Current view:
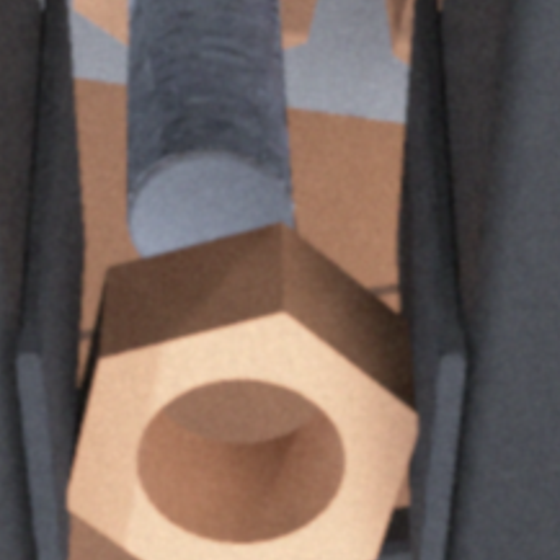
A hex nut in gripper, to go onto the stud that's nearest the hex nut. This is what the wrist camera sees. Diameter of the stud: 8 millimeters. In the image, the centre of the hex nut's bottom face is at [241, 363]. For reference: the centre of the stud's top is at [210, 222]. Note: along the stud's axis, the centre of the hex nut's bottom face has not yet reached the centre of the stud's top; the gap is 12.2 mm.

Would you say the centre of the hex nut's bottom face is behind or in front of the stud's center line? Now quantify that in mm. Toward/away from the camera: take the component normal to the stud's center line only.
in front, 1.8 mm

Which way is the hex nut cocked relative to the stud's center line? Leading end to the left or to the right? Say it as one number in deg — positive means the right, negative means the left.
+1

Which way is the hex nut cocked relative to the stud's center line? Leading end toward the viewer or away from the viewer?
away

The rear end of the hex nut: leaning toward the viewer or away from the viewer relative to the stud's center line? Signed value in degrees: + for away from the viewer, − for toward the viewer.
-5

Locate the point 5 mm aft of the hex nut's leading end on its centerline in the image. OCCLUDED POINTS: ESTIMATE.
[241, 435]

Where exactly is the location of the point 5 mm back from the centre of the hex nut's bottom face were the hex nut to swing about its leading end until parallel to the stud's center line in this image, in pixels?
[244, 443]

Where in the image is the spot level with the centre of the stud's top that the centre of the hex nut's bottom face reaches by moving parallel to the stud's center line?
[233, 190]
